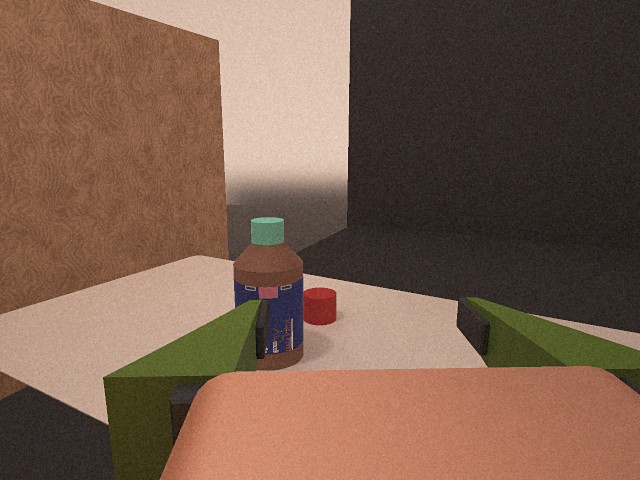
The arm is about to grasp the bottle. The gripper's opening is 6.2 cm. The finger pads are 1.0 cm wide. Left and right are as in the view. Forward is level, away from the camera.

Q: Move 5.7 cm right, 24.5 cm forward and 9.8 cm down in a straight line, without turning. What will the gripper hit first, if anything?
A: Nothing
